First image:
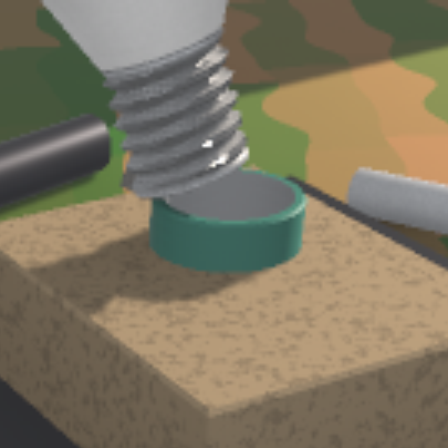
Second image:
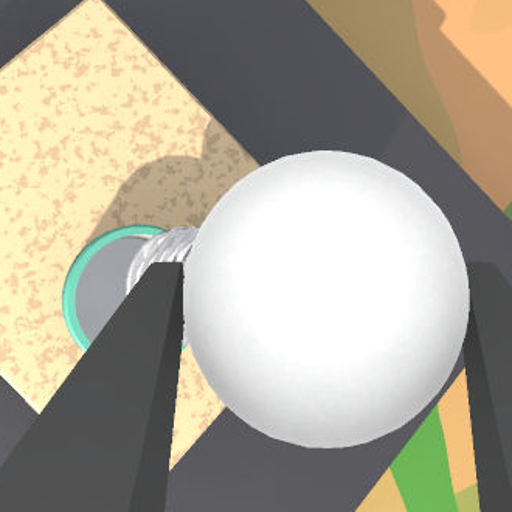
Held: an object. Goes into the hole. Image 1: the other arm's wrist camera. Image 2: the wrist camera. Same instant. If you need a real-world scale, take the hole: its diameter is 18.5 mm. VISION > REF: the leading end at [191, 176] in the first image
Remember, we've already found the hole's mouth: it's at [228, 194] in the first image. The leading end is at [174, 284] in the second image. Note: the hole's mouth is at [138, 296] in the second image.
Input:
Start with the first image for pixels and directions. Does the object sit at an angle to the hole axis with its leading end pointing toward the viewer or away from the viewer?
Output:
Toward
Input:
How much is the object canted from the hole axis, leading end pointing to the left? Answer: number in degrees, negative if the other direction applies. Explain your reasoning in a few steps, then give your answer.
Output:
Leading end at [191, 176]
20 mm back along its center line: [153, 19]
If it were straight, that would be at [202, 14]
The difference has a component of 48.9 px to the left
At about 7.77 px/mm, that's 48.9 / 7.77 = 6.3 mm
Its back end leans asin(6.3 / 20) = 18° that way, so its leading end points to the right
Final answer: -18
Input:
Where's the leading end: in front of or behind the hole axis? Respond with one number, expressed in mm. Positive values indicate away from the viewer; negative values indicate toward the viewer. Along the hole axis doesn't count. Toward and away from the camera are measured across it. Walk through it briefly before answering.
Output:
Leading end at [191, 176], hole at [228, 194]
Gap along the axis ≈ 2.6 mm
Pushed straight in, it lands at [190, 195]
Its miss has a component of 2.3 px toward the viewer
Scale that way ≈ 2.71 px/mm
Offset = 2.3 / 2.71 = 0.8 mm
Final answer: -0.8
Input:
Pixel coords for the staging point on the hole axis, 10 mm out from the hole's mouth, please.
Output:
[235, 118]
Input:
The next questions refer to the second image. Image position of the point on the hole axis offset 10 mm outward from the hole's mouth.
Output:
[147, 298]
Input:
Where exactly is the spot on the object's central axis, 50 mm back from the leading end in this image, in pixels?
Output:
[397, 297]
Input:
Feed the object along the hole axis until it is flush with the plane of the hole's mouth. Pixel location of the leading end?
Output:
[171, 283]
